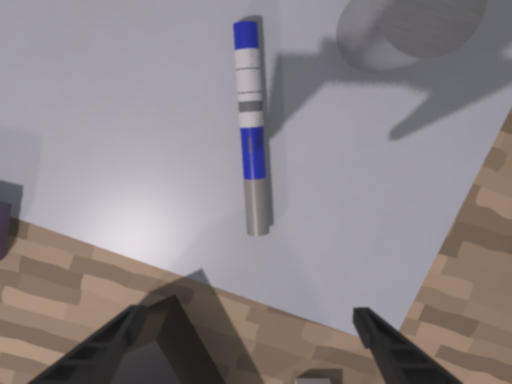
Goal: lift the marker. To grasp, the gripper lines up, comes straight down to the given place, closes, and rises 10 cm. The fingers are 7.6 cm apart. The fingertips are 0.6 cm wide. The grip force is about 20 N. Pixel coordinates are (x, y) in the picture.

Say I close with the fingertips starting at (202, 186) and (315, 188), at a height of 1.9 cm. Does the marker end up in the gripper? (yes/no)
no
